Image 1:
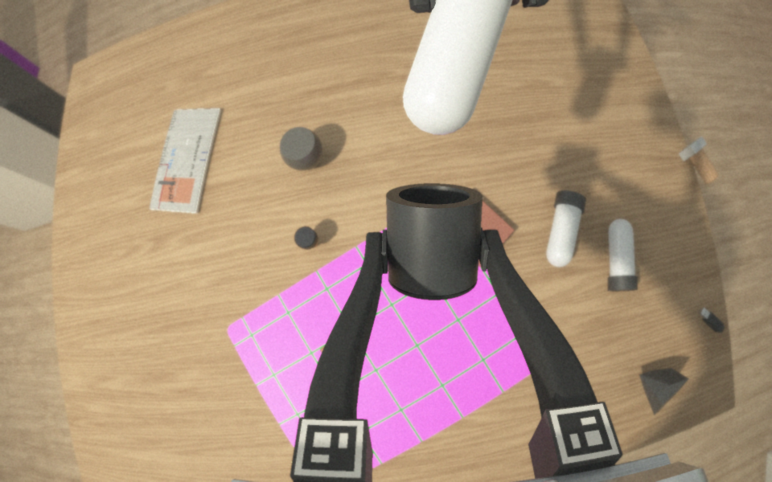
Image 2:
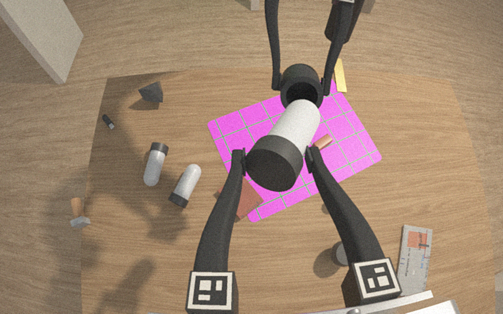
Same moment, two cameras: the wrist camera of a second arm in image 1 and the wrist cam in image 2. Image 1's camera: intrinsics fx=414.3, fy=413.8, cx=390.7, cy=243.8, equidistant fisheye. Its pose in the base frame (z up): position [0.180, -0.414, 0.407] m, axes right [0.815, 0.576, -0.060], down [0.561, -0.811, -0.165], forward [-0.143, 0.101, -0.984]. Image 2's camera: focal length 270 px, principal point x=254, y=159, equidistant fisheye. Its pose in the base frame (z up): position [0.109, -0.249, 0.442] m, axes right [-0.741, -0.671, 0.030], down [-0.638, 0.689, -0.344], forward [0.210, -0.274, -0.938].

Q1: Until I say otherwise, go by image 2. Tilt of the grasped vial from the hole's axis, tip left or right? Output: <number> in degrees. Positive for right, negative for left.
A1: 20

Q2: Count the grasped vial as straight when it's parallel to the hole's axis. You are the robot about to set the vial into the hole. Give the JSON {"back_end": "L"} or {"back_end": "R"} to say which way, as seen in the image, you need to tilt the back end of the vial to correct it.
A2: {"back_end": "R"}

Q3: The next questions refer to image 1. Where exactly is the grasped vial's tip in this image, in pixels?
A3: x=428, y=132

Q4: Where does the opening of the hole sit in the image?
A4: x=434, y=194

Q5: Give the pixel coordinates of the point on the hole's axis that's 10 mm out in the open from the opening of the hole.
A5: x=434, y=168

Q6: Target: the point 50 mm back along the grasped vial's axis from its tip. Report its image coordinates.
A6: x=470, y=10

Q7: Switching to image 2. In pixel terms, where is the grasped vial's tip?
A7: x=306, y=109

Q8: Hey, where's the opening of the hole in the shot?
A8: x=301, y=96

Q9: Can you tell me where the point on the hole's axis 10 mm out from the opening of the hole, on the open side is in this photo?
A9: x=302, y=101

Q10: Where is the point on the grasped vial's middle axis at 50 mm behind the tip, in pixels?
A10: x=284, y=147

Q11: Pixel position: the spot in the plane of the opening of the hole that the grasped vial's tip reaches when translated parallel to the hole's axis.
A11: x=305, y=96

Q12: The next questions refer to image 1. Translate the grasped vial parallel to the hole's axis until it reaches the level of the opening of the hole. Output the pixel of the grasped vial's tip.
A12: x=427, y=194

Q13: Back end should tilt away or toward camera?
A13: toward

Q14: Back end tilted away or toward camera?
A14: away

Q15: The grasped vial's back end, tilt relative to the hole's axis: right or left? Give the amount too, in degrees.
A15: Right, 19°

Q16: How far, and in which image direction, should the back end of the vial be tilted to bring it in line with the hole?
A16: 19° to the left
